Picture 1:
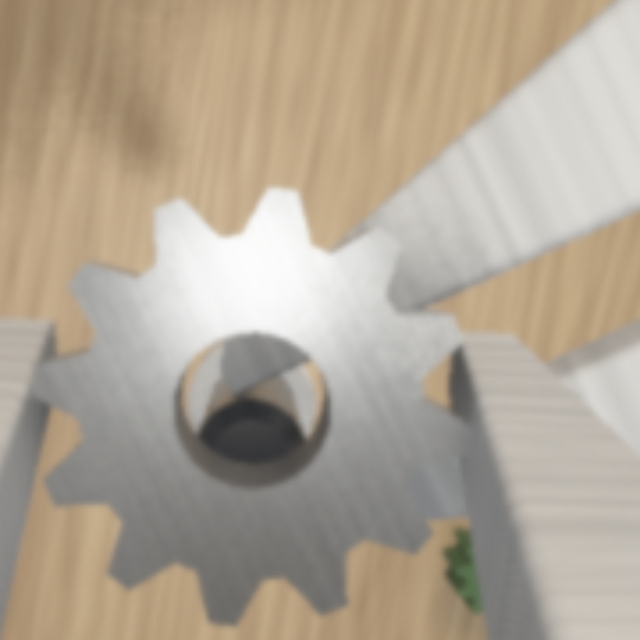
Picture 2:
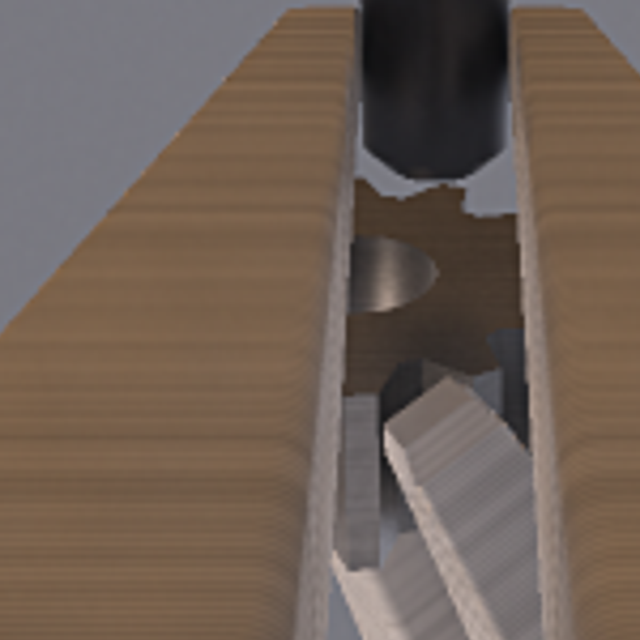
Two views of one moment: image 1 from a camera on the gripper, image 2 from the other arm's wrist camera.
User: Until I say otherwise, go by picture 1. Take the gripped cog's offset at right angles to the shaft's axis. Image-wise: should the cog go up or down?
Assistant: Down

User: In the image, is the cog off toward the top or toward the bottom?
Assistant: Top
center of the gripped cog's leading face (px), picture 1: (252,393)
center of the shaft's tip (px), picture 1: (250,458)
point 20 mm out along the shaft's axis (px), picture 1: (249,492)
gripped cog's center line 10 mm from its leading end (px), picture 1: (252,404)
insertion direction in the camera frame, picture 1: [-0.02, -0.09, 1.00]
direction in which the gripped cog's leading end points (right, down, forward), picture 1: [-0.02, -0.09, 1.00]
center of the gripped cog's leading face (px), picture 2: (355,272)
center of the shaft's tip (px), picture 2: (435,161)
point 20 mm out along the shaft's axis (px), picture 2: (435,383)
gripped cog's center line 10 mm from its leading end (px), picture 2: (357,383)
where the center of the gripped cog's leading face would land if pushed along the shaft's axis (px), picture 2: (353,179)
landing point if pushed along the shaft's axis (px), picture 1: (253,386)
